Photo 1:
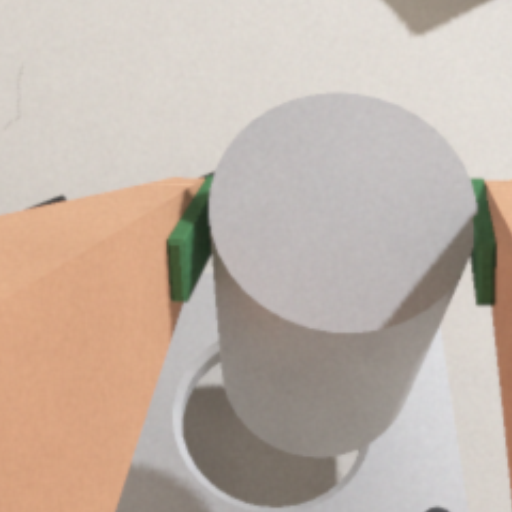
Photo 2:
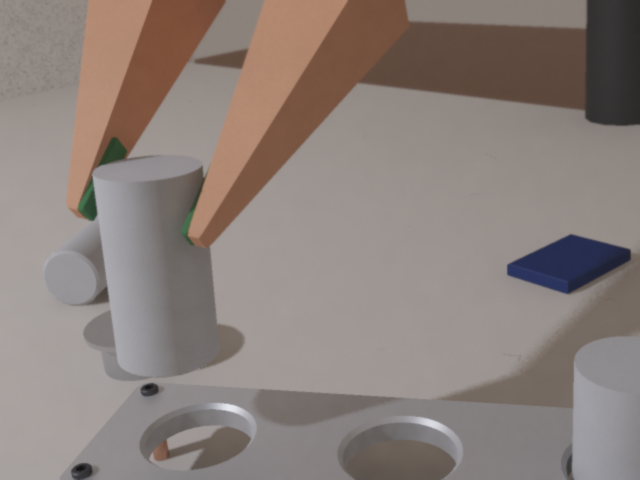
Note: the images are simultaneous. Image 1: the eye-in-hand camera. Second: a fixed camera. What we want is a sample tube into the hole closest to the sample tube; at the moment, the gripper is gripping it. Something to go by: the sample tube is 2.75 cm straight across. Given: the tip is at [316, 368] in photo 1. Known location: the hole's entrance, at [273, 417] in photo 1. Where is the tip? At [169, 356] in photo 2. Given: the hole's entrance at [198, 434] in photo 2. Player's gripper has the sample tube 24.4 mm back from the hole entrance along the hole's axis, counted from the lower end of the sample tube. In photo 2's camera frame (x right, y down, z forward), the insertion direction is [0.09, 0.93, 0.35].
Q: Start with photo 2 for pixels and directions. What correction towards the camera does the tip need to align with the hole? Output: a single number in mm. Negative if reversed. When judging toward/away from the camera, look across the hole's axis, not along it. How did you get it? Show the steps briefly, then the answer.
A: Photo 2: tip at [169, 356], hole at [198, 434]
Photo 1: tip at [316, 368], hole at [273, 417]
Let g be the gap along the axis, d the offset away from photo 2's camera, and s the offset to the right in photo 2
s ≈ -4.3 mm
In photo 2 it looks 22.1 mm out along the axis: 0.85 g + 0.53 d + 0.01 s = 22.1
In photo 1 it looks 8.2 mm out along the axis: 0.31 g - 0.73 d - 0.61 s = 8.2
Solving: g = 24.4 mm, d = 2.7 mm
=> 2.7
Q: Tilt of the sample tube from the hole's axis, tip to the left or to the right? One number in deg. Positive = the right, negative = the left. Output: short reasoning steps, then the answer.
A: Tip at [169, 356]
50 mm back along its center line: [149, 178]
If it were straight, that would be at [139, 181]
The difference has a component of 10.1 px to the right
At about 4.02 px/mm, that's 10.1 / 4.02 = 2.5 mm
Its top leans asin(2.5 / 50) = 3° that way, so its tip points to the left
=> -3
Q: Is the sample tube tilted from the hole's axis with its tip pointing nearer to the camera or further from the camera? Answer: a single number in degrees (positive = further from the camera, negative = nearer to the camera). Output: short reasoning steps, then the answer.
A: Tip at [169, 356]
50 mm back along its center line: [149, 178]
If it were straight, that would be at [139, 181]
The difference has a component of 1.2 px further from the camera
At about 1.05 px/mm, that's 1.2 / 1.05 = 1.1 mm
Its top leans asin(1.1 / 50) = 1° that way, so its tip points nearer to the camera
=> -1
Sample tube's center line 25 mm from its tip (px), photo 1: [327, 306]
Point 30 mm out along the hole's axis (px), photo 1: [282, 351]
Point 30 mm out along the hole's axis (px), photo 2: [182, 339]
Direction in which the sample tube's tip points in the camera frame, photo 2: [0.04, 0.95, 0.32]
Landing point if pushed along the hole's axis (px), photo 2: [182, 432]
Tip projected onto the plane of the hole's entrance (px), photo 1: [304, 419]
